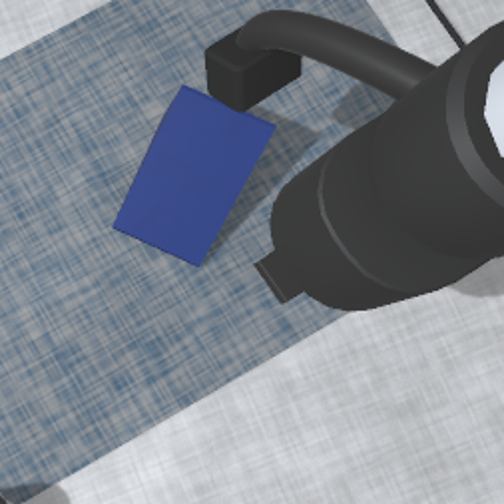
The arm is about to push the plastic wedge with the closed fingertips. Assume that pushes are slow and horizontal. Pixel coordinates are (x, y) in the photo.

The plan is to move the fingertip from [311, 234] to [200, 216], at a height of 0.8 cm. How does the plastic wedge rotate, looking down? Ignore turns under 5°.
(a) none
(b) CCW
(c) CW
c
